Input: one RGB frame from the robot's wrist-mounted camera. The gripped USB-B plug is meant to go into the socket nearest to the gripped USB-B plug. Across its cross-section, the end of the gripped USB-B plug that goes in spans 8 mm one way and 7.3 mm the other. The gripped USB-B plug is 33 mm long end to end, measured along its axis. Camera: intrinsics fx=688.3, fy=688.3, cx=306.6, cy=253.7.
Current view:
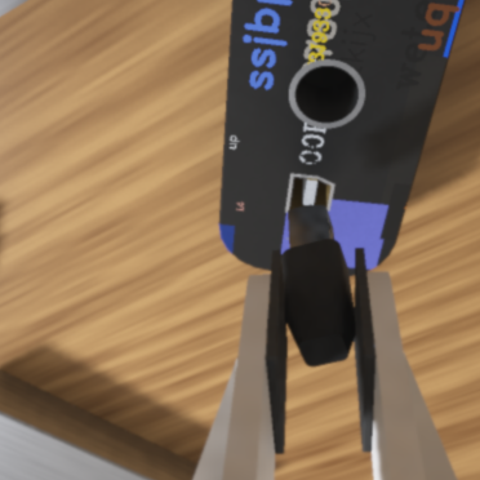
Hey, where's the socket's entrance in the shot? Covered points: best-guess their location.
(310, 195)
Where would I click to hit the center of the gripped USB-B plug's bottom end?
(311, 220)
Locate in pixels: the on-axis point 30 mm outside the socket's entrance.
(311, 298)
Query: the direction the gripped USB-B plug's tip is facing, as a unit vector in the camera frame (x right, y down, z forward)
[-0.05, -0.67, 0.74]
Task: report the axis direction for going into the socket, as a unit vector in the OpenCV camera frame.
[0.00, -0.66, 0.75]
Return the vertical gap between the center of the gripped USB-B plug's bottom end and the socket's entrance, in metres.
0.0100 m
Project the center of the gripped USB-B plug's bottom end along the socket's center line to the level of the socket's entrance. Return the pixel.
(311, 189)
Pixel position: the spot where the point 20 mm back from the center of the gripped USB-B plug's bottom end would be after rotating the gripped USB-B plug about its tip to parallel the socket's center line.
(312, 293)
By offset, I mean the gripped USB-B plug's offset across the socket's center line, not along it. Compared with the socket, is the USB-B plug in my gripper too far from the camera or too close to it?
It's too close to the camera.
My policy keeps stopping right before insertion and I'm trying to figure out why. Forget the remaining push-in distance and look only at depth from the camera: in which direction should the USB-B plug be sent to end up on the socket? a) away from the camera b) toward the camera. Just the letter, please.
a
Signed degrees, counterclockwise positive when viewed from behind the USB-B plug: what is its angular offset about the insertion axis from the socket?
+23
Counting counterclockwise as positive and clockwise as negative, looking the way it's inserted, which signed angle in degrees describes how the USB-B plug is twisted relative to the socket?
23°
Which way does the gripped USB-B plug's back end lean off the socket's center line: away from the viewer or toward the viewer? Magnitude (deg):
0 deg
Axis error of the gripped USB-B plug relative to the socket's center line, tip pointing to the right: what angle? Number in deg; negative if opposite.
-3
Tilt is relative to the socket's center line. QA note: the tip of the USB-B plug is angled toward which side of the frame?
Left
